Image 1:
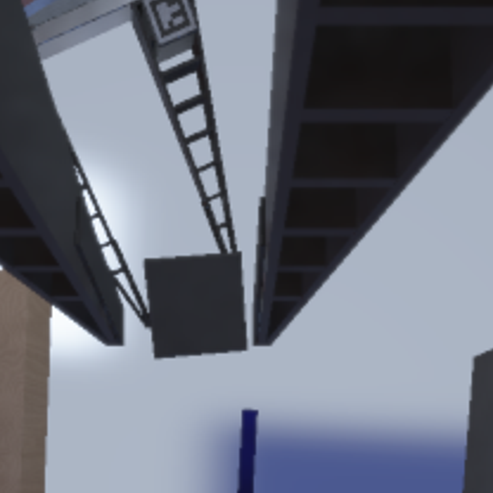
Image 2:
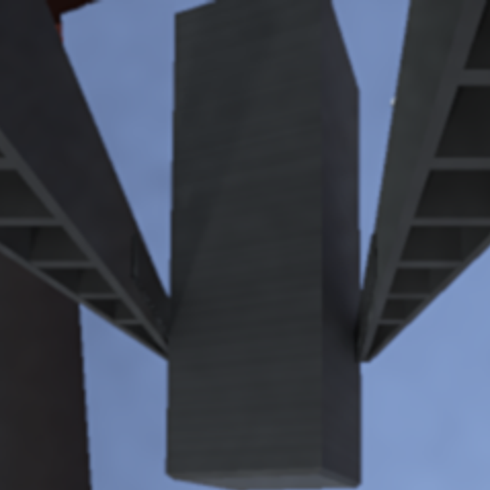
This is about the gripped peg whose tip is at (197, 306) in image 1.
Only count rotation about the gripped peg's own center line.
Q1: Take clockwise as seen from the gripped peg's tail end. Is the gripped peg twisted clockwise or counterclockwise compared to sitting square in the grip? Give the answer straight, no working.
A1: counterclockwise
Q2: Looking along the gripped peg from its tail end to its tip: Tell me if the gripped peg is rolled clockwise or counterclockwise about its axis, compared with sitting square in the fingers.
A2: counterclockwise
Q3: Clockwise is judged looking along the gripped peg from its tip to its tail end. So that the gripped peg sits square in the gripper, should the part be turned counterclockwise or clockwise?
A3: counterclockwise
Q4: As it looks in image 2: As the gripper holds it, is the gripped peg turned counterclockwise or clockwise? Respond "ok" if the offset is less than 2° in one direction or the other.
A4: counterclockwise
